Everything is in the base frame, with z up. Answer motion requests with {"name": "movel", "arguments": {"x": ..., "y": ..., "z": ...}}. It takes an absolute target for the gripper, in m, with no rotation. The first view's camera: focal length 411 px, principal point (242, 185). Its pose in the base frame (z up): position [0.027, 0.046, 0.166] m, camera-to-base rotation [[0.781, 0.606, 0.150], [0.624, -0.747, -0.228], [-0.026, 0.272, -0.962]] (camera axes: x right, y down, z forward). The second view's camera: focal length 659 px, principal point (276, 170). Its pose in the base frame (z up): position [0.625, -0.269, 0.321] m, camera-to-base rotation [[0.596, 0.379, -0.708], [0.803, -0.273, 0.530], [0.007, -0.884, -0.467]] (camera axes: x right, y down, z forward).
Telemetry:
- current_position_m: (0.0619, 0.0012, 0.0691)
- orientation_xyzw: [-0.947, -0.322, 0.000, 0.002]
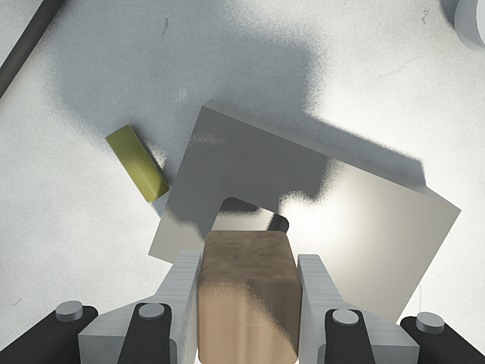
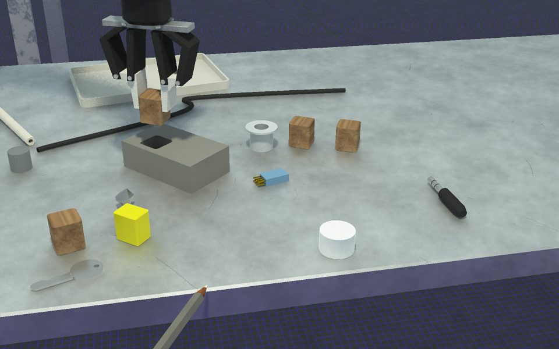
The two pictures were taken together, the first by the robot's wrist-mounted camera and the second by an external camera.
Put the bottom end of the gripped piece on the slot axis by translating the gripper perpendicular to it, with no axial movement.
{"name": "movel", "arguments": {"x": 0.0623, "y": 0.0000, "z": 0.0691}}
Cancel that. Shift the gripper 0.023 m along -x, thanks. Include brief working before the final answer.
Now at (0.0619, 0.0012, 0.0691)
Move by (-0.0230, 0.0000, 0.0000)
x: 0.0619 - 0.0230 = 0.0389
y: 0.0012 + 0.0000 = 0.0012
z: 0.0691 + 0.0000 = 0.0691
Answer: {"name": "movel", "arguments": {"x": 0.0389, "y": 0.0012, "z": 0.0691}}
